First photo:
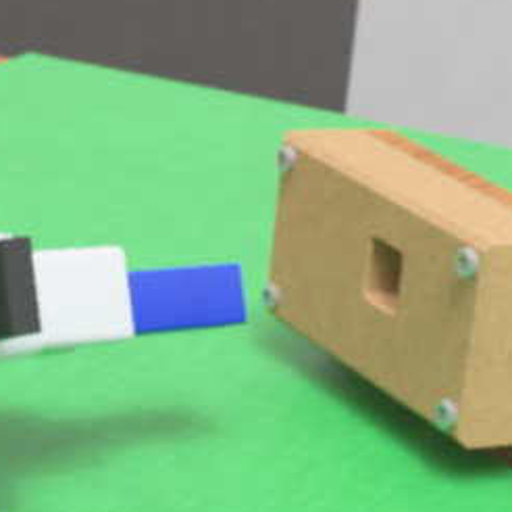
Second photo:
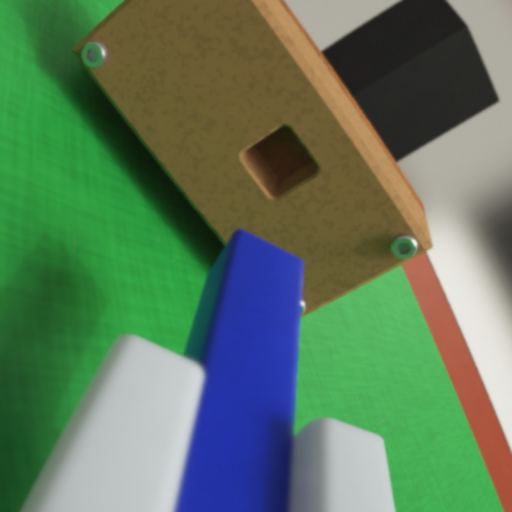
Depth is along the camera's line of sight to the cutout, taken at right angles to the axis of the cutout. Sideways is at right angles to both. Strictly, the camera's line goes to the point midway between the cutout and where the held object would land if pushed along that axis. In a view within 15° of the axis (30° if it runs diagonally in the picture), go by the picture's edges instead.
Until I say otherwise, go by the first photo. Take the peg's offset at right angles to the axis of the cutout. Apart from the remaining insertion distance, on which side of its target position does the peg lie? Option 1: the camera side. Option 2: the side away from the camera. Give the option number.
1

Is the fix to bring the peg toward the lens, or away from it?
Away from the lens, 4.0 mm.

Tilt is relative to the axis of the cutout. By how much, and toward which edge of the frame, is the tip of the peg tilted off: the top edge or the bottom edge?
2° toward the top edge

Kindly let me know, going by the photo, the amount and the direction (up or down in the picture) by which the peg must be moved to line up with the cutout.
Up, 2.9 mm

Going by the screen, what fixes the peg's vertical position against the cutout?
Bring it higher

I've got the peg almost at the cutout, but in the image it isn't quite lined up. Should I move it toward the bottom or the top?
top

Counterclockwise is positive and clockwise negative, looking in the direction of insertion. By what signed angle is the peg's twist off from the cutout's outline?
+24°

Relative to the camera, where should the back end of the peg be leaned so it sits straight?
Away from the camera

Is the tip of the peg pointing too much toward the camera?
No

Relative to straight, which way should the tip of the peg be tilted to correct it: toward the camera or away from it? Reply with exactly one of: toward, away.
toward
